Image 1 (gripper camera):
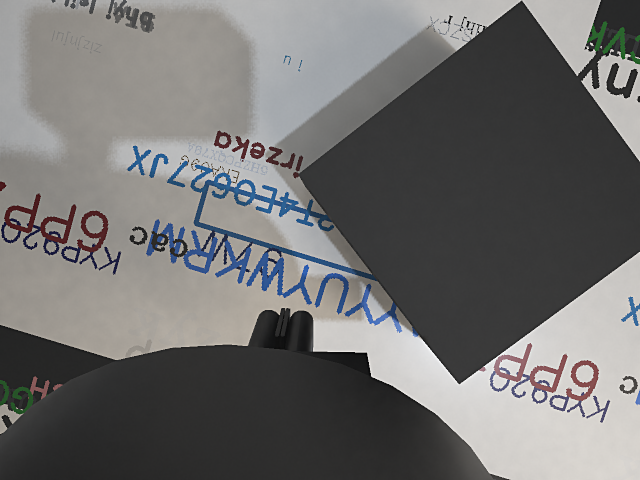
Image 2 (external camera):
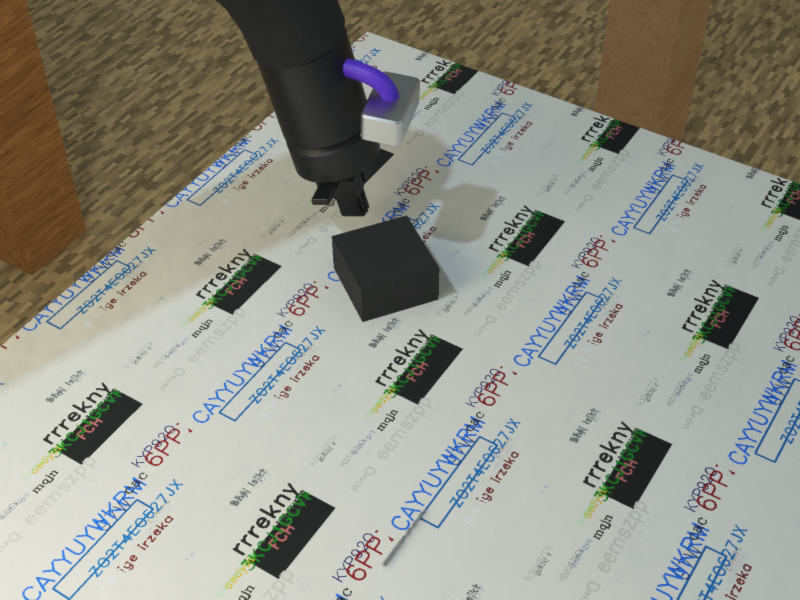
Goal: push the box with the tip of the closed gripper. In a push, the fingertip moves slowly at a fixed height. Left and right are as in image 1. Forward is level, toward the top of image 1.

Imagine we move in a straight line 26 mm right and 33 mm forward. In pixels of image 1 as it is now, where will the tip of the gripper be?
(382, 222)

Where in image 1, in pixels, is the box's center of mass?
(463, 200)

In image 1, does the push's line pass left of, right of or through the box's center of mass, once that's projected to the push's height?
Left of it

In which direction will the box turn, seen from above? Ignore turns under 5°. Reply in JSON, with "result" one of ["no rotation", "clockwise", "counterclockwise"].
{"result": "clockwise"}

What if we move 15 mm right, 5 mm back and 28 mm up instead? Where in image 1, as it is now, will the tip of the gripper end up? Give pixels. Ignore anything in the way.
(345, 410)

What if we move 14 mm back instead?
(286, 393)
